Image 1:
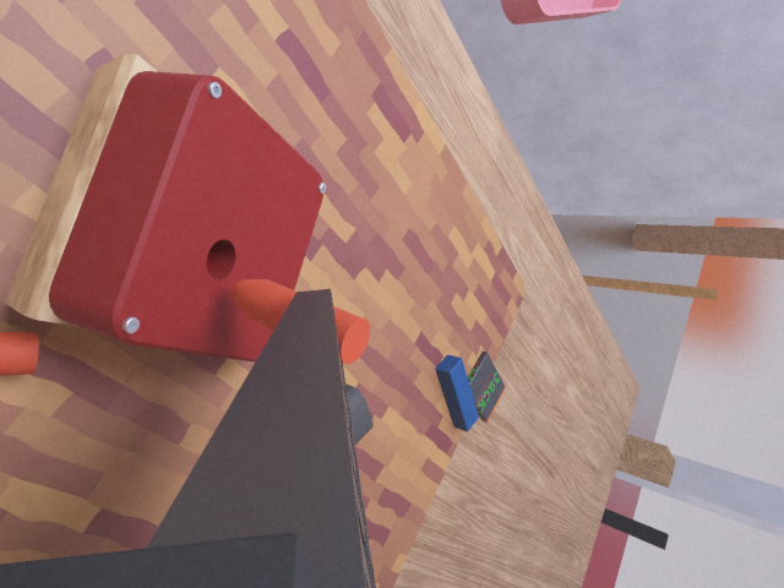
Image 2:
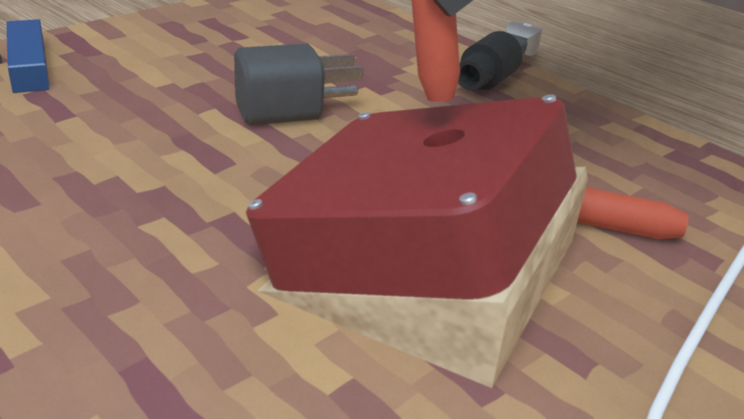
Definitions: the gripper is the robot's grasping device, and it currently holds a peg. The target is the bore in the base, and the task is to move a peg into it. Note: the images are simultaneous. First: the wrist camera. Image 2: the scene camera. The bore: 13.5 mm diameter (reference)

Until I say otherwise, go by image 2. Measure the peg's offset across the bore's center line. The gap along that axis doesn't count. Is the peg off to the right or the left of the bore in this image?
The right

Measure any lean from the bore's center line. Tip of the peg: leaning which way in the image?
Left

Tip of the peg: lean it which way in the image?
Right

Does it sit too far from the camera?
Yes.

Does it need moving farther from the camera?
No.

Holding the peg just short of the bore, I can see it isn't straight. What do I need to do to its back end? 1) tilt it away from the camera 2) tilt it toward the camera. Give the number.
2

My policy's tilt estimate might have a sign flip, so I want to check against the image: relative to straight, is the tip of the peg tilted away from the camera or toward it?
The tip is tilted toward the camera.

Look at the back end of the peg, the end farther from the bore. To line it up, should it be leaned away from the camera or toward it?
Toward it
